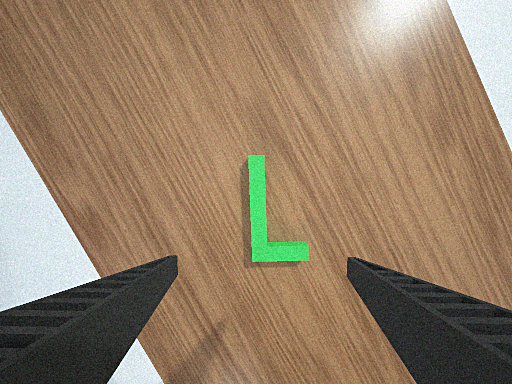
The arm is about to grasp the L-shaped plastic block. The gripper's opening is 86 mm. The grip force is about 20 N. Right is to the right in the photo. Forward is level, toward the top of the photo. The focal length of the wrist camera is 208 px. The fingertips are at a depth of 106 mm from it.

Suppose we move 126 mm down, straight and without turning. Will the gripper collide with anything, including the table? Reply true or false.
true
